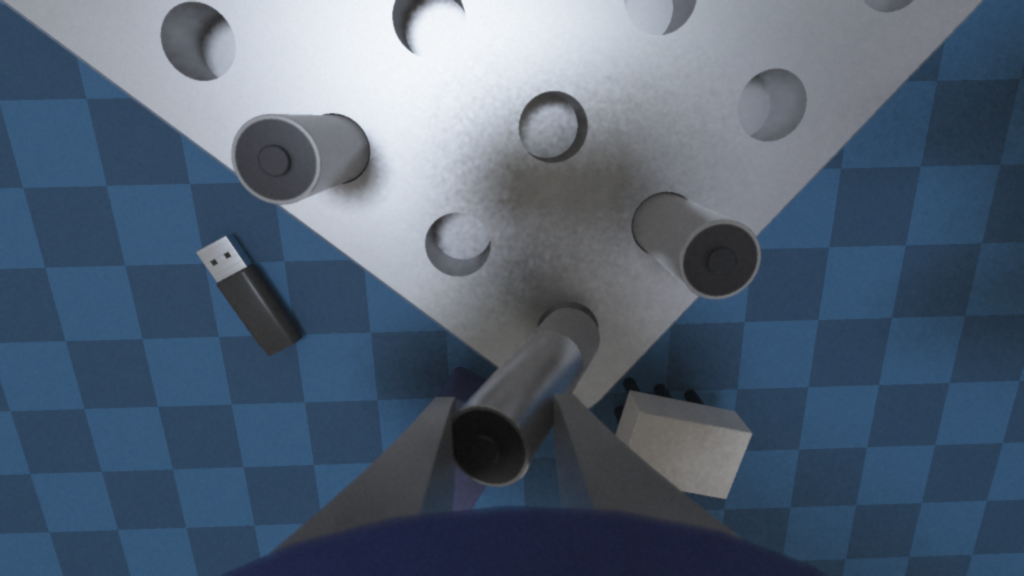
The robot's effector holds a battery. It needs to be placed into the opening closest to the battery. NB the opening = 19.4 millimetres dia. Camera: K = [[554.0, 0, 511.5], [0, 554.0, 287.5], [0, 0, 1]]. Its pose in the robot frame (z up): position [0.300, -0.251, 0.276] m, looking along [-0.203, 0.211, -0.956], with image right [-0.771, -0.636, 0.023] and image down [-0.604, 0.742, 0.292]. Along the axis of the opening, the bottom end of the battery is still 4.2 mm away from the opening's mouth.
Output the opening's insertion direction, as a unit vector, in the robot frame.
[0.00, 0.00, -1.00]
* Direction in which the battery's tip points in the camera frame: [0.35, -0.26, 0.90]
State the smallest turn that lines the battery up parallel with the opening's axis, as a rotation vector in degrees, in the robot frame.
[14, -17, 0]
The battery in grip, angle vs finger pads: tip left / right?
Right
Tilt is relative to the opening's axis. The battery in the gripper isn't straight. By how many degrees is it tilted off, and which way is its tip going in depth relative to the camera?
8°, tip away from the camera
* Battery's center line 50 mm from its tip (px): [512, 412]
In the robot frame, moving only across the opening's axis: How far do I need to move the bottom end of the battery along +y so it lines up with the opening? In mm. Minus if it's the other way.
+0.2
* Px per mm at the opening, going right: 3.2
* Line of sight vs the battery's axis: 25°
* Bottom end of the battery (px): [570, 336]
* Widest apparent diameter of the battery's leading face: 60 px
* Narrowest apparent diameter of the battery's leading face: 54 px
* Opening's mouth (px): [567, 331]
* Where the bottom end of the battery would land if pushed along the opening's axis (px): [568, 331]
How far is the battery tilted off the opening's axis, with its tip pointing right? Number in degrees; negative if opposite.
+21
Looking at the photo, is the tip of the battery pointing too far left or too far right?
It's pointing too far right.
